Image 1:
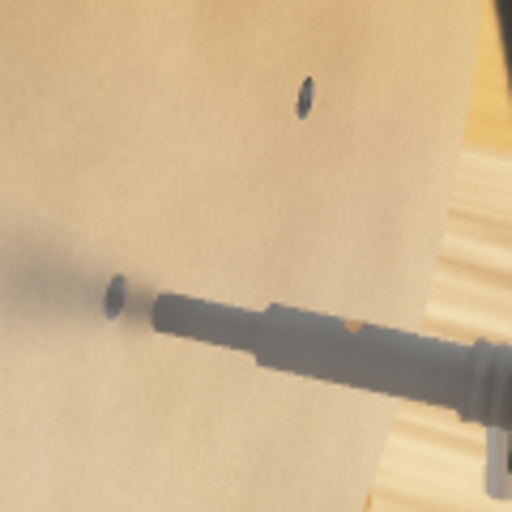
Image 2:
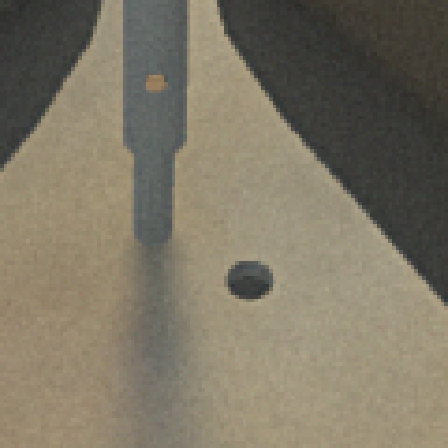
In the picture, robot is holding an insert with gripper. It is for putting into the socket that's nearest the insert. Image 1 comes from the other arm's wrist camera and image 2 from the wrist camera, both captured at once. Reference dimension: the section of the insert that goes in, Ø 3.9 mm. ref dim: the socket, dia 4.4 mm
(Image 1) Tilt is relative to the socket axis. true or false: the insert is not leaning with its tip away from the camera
false
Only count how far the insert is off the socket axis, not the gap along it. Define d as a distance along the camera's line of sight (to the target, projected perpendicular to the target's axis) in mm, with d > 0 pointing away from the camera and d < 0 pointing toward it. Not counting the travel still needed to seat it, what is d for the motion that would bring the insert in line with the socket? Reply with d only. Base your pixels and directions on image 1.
-11
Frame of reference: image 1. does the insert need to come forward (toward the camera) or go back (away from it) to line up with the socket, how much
forward, 11 mm
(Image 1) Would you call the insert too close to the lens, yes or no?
No
